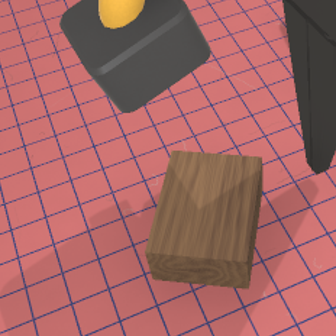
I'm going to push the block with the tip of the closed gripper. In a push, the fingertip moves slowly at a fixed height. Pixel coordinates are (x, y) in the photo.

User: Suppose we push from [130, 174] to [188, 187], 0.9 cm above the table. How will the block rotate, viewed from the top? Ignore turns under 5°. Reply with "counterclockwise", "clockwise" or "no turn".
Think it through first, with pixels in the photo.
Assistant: In the photo, it goes mostly right.
The center of mass is at [208, 216]. Projected to the push's height, it's at [209, 220].
The push's line passes above the center of mass.
Pushing right, above the center of mass, turns it clockwise.
Answer: clockwise
